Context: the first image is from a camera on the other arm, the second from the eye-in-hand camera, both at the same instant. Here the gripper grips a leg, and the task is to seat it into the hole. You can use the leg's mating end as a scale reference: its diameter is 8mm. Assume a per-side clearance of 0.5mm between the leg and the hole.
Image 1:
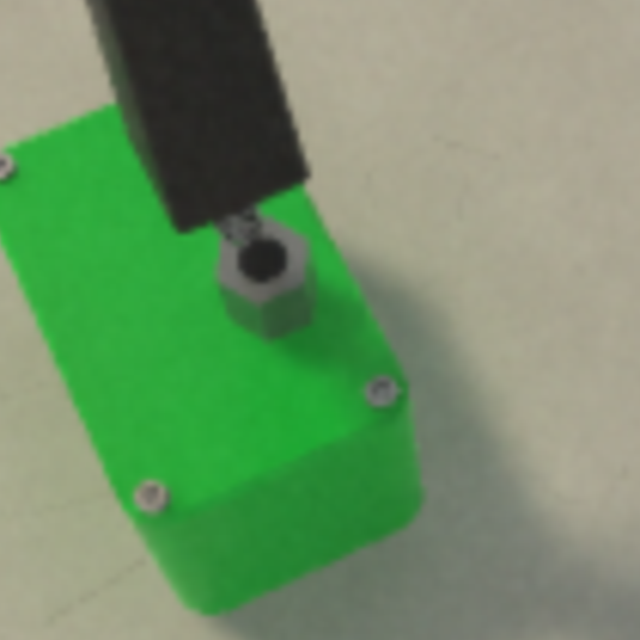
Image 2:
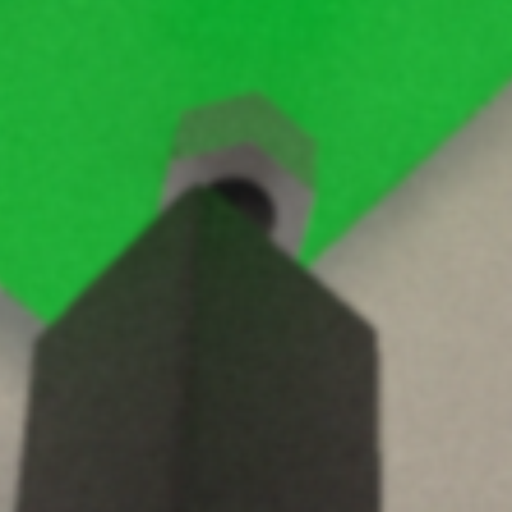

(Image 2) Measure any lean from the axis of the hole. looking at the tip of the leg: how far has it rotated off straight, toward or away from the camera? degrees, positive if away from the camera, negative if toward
+3°
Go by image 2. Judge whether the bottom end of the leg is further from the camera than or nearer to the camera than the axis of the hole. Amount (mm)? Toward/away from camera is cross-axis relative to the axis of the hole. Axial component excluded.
nearer, 1.1 mm
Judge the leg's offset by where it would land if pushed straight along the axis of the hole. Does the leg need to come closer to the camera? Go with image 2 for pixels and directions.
No.
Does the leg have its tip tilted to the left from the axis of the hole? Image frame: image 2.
yes
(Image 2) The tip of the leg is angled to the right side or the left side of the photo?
It is angled to the left side.
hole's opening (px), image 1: [262, 259]
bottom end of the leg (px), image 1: [239, 225]
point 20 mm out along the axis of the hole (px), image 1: [243, 192]
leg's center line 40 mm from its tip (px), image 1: [187, 54]
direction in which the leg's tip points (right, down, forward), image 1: [0.02, 0.40, 0.92]
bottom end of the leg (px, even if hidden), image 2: [209, 257]
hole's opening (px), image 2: [233, 215]
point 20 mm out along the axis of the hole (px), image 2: [221, 308]
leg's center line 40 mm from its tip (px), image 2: [199, 473]
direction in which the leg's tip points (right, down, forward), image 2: [0.00, -0.38, 0.93]
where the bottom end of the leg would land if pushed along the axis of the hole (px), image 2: [217, 203]
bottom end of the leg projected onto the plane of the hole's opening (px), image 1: [251, 265]
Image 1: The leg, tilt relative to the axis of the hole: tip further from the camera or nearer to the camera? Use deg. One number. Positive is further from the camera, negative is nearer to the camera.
-4
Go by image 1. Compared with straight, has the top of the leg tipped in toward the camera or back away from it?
It has tipped 4 degrees back away from the camera.
